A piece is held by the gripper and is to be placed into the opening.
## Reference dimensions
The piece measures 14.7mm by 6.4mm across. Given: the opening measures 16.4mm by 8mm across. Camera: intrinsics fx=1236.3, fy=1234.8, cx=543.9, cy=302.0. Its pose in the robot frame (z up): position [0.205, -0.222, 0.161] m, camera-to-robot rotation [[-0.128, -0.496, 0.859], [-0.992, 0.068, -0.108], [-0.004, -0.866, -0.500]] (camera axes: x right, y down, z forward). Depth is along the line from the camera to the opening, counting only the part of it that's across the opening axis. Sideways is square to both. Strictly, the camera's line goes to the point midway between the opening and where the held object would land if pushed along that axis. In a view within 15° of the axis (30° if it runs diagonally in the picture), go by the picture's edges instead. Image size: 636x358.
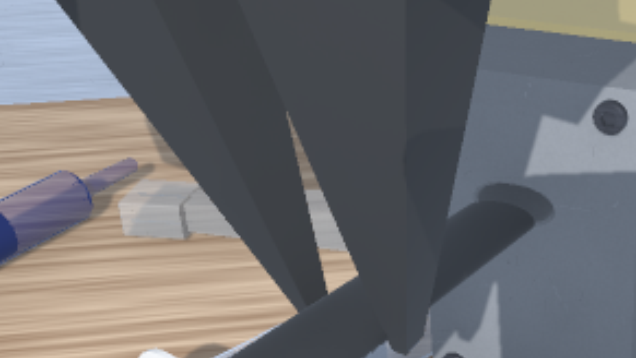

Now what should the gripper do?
Swing the piece's tail end 4° down in the image and 9° away from the camera, pivoting on its leading end. Move the piece 1.6 mm away from the camera. Then guide it straight in.
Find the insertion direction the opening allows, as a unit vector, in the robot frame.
[0.87, -0.50, 0.00]
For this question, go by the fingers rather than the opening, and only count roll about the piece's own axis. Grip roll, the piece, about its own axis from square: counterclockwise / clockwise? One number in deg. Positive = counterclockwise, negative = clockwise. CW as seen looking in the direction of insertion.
4
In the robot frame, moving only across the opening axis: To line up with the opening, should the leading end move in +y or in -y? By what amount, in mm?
+y, 0.8 mm
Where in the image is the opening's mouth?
(513, 204)
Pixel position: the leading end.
(498, 217)
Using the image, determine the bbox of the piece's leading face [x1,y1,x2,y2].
[464, 200, 534, 234]
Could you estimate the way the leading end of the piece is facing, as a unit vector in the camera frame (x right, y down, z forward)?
[0.34, -0.32, 0.89]
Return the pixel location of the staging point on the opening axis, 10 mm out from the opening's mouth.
(492, 225)
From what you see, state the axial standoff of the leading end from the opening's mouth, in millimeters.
9.0 mm
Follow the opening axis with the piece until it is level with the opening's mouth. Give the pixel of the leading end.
(517, 199)
